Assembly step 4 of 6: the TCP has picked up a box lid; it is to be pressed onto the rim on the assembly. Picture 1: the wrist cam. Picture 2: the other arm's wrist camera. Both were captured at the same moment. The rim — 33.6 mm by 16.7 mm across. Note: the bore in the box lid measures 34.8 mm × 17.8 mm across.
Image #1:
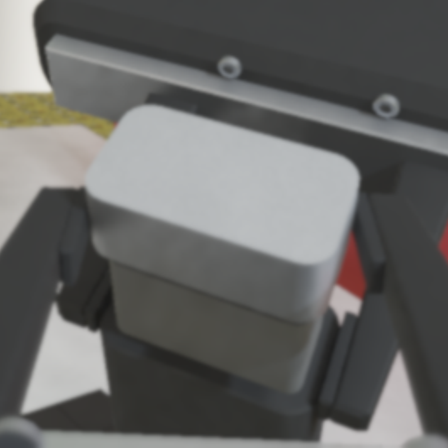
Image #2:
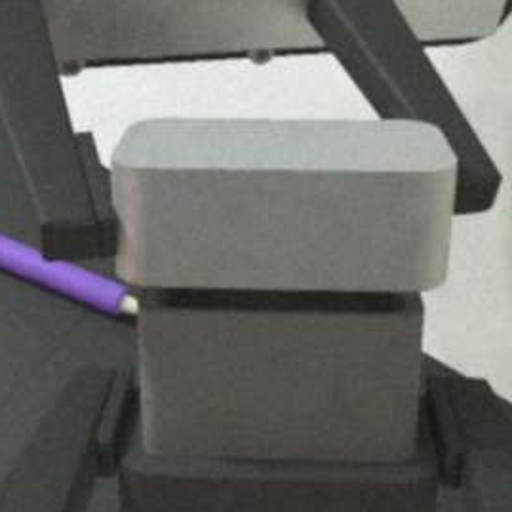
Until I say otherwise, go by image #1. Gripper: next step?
It's lined up and straight, so guide it straight on.
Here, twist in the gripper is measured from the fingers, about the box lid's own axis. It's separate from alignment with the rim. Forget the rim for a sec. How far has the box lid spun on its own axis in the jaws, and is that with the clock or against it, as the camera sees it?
20 degrees with the clock
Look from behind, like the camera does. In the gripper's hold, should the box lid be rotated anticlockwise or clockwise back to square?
It should be rotated anticlockwise by 20 degrees.
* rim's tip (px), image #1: [220, 252]
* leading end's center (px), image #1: [220, 236]
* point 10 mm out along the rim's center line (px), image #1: [220, 212]
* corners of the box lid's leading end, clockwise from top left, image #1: [139, 159], [355, 222], [320, 332], [83, 251]
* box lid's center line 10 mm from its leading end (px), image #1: [220, 194]
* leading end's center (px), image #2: [280, 253]
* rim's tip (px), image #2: [280, 283]
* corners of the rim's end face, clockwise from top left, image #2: [153, 254], [410, 259], [428, 317], [133, 311]
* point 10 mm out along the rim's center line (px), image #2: [281, 207]
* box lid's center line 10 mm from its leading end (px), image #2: [281, 175]
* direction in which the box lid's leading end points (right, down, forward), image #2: [0.00, 0.94, 0.35]
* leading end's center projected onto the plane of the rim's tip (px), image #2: [280, 283]
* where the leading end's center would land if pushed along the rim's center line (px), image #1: [220, 252]
